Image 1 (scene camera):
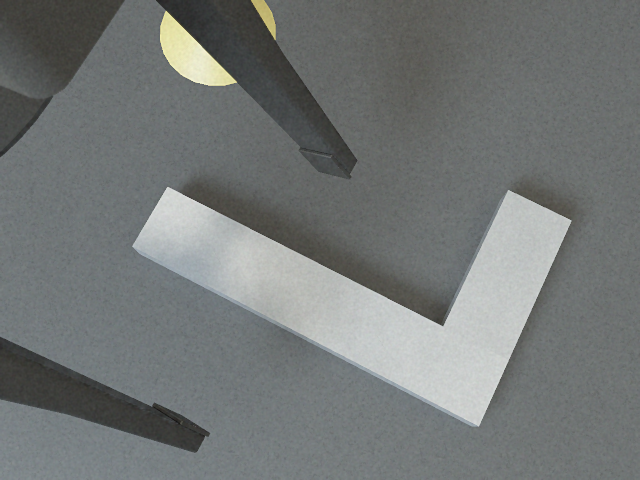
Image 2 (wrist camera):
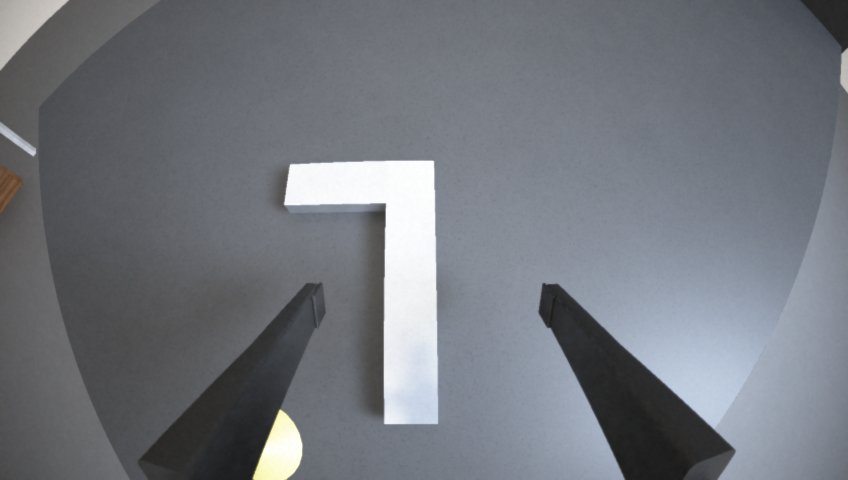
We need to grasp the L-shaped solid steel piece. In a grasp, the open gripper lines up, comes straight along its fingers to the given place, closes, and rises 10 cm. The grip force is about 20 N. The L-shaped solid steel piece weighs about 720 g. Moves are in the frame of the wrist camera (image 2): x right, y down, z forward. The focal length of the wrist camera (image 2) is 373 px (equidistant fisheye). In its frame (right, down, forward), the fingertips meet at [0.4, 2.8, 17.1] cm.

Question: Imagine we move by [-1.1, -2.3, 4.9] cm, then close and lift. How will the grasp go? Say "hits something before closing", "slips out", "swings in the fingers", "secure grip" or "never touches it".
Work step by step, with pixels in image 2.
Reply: Open fingertips: [327, 247] and [498, 248]
Their height above the table: 1.2 cm
Way in: clear.
The fingers overlap it by 0.7 cm from their tips.
Width at the pads: 2.9 cm
Once gripped, the pads press on it head-on.
Weight: about 720 g
Center of mass: [387, 255]
The pads can hold that.
Answer: secure grip
